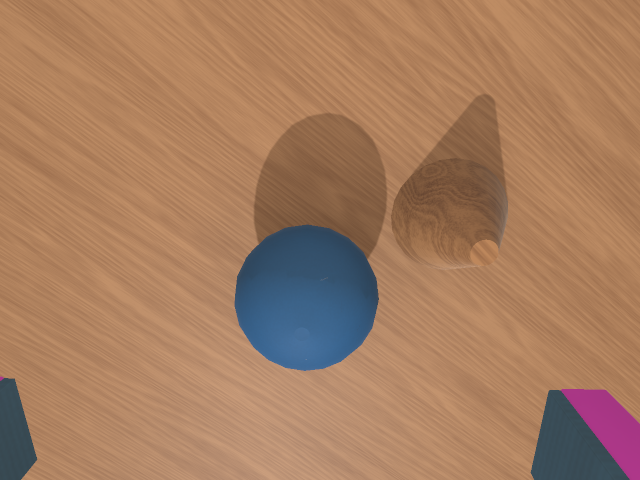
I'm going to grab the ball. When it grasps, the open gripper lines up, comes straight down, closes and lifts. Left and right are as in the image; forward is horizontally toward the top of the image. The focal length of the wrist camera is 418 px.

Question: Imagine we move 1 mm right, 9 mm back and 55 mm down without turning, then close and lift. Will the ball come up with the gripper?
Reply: No.
